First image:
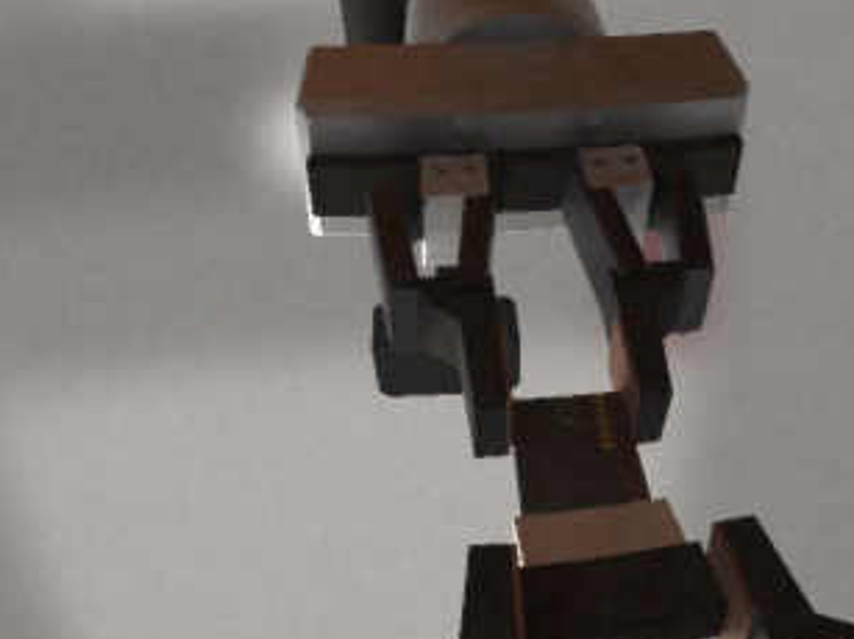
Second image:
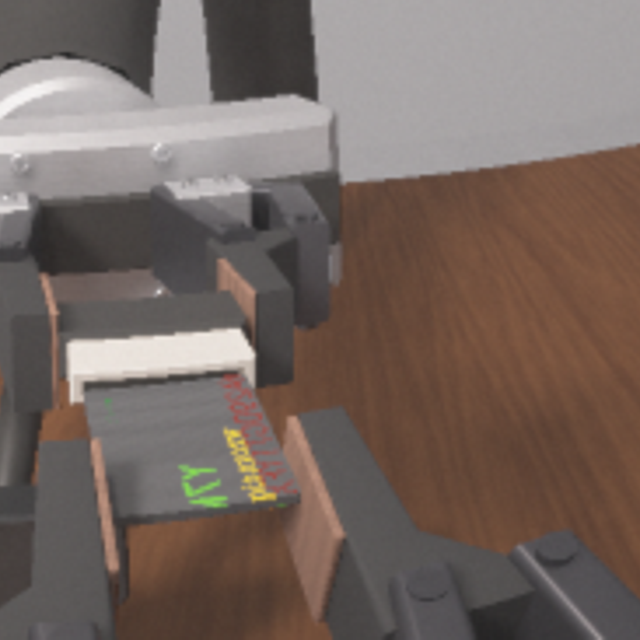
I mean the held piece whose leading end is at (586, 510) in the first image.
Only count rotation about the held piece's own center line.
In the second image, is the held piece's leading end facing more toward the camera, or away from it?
Away
